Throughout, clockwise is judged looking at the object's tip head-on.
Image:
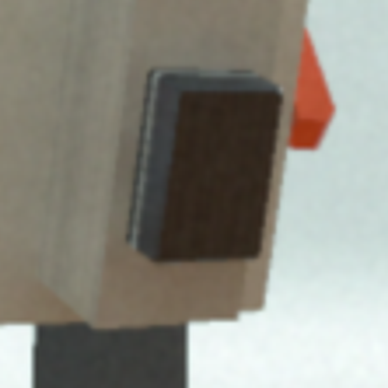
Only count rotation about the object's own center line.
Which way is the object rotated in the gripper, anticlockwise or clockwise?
anticlockwise
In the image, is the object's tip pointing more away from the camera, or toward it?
toward
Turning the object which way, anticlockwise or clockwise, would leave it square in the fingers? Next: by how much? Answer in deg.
4° clockwise
